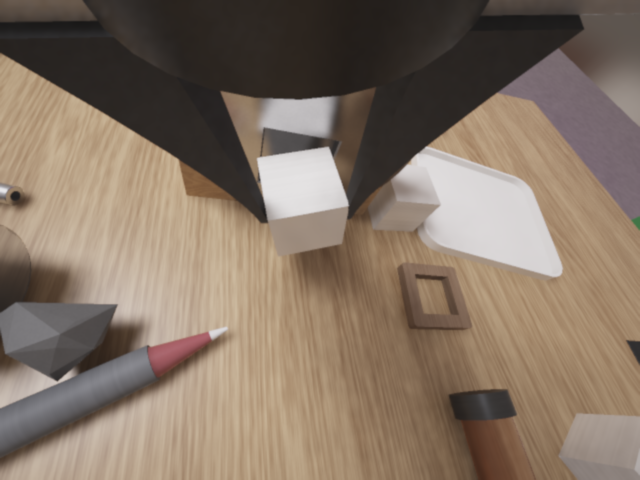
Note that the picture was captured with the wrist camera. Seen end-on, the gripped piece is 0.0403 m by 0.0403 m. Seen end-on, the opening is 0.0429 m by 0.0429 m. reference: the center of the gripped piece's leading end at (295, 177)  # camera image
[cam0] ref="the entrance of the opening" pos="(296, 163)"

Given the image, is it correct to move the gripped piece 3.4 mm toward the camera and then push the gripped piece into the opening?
No. Tilt the gripped piece's tail end 9 deg left, pivoting on its leading end. Twist it 15 deg clockwise, as seen from its tail end. Then make that move, and slide it straight in.

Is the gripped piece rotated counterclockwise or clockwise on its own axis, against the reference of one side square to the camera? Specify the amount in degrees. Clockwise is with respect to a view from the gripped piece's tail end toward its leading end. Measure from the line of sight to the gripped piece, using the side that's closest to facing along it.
6 deg clockwise
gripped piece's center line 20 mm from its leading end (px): (302, 202)
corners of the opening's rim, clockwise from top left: (265, 128), (339, 142), (319, 189), (258, 181)
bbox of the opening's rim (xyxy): [258, 128, 339, 189]
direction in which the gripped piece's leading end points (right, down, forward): [-0.23, -0.86, 0.46]
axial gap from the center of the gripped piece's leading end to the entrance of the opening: 8.1 mm
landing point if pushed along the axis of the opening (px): (295, 167)
